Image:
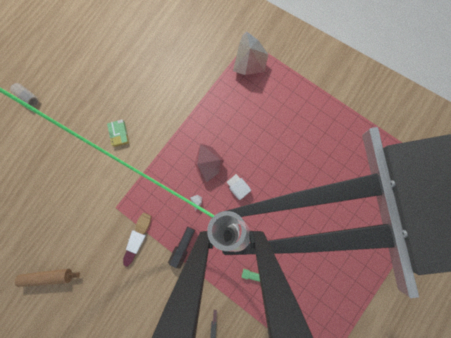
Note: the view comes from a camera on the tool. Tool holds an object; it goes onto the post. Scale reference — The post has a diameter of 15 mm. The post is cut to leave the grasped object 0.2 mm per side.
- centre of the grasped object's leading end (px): x=235, y=235
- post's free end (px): x=226, y=235
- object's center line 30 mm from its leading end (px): x=229, y=231
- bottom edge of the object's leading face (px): x=235, y=251
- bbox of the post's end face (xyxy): [217, 226, 235, 245]
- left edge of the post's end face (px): x=217, y=235
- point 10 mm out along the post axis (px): x=225, y=237
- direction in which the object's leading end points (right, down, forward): [0.14, 0.27, 0.95]
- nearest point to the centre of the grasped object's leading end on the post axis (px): x=226, y=236
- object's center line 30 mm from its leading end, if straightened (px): x=234, y=239
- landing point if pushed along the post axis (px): x=235, y=235
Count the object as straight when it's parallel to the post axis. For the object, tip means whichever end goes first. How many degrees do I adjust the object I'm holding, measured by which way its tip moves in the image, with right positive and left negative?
-6°
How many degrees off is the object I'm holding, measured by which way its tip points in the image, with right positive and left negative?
6°
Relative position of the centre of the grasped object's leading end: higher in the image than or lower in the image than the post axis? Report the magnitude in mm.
0 mm
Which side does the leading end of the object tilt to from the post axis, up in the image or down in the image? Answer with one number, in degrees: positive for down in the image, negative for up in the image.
8
